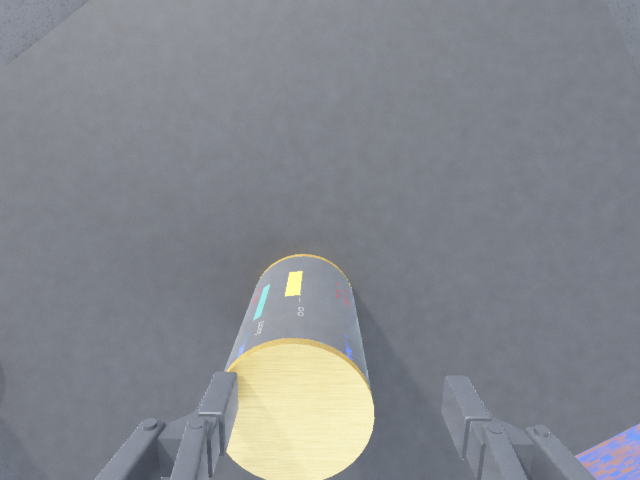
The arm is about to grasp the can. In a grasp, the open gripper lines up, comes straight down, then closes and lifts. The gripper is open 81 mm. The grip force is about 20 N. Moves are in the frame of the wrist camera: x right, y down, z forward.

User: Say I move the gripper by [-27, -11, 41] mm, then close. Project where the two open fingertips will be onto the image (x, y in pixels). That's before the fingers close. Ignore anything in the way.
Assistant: [198, 340] and [365, 343]

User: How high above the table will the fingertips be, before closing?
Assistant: 83 mm

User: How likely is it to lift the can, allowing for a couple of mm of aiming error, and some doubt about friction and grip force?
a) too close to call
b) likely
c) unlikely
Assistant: a

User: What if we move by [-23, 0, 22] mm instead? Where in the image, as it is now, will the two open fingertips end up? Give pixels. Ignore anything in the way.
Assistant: [195, 374] and [378, 378]

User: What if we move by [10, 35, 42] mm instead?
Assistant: [274, 435] and [440, 437]

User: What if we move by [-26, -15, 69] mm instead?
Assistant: [212, 322] and [360, 325]

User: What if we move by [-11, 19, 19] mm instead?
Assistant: [220, 419] and [405, 422]

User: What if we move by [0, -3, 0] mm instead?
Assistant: [238, 383] and [443, 386]

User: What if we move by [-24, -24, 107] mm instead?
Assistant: [229, 296] and [359, 298]

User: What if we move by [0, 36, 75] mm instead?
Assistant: [262, 412] and [407, 414]

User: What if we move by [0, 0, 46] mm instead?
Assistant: [254, 360] and [418, 363]
